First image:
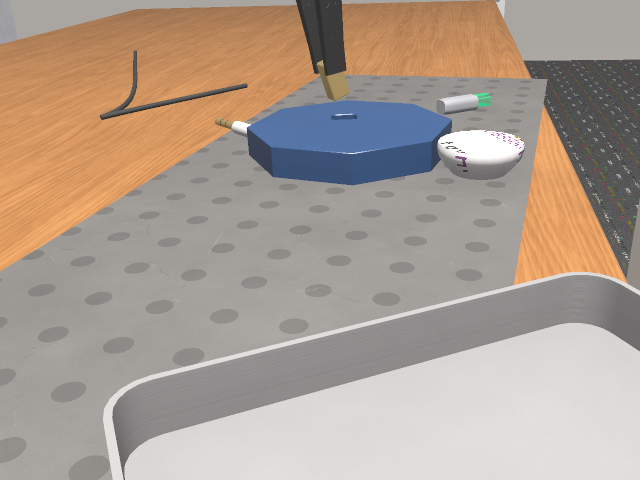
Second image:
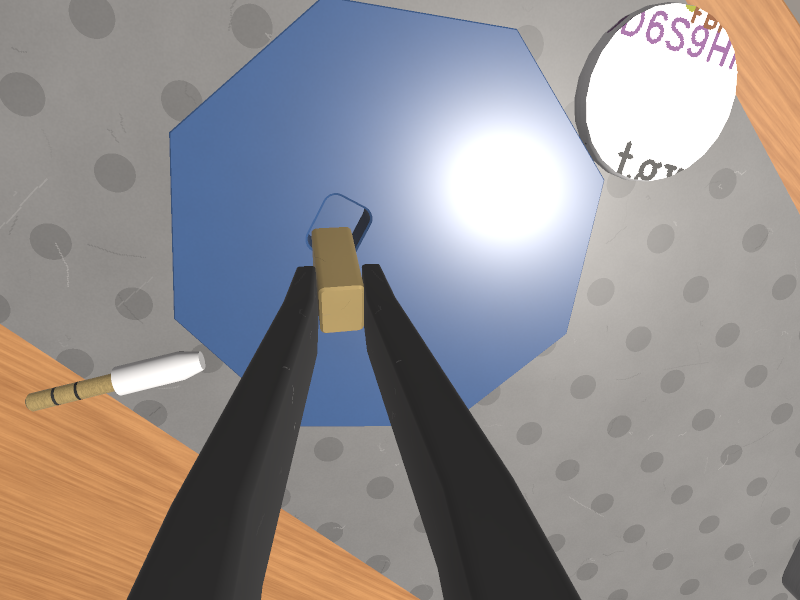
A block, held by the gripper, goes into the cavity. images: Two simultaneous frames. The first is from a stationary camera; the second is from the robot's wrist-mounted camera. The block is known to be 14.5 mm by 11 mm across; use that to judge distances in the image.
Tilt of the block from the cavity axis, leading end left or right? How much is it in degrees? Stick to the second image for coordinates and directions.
left, 1°
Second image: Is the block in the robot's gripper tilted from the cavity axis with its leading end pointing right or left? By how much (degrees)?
left, 1°
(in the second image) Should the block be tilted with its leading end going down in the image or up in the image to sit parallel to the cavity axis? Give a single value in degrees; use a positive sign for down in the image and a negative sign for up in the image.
+18
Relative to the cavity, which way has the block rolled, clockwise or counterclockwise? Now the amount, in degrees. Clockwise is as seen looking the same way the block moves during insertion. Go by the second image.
counterclockwise, 30°
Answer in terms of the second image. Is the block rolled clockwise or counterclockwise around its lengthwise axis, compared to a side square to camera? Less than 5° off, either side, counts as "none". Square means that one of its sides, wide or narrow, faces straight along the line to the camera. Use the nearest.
clockwise
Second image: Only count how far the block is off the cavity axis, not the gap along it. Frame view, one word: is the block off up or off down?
down
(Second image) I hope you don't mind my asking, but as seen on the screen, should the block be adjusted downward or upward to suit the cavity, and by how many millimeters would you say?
Upward, 2 mm
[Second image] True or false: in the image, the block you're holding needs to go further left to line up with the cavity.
False
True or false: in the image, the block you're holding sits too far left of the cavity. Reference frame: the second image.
True
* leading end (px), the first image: (339, 95)
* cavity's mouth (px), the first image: (344, 116)
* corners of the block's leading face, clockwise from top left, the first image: (328, 98), (343, 90), (349, 92), (335, 101)
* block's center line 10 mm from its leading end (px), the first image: (335, 83)
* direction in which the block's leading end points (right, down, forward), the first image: [0.31, 0.78, 0.54]
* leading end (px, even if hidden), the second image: (331, 248)
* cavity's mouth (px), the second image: (339, 229)
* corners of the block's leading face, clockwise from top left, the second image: (313, 229), (348, 227), (348, 266), (315, 268)
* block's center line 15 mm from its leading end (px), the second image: (337, 279)
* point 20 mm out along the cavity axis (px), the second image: (344, 245)
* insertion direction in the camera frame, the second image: [-0.18, -0.35, 0.92]
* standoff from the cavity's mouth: 1.5 cm
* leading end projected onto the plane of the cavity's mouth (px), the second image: (328, 235)
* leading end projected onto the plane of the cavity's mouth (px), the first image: (339, 116)
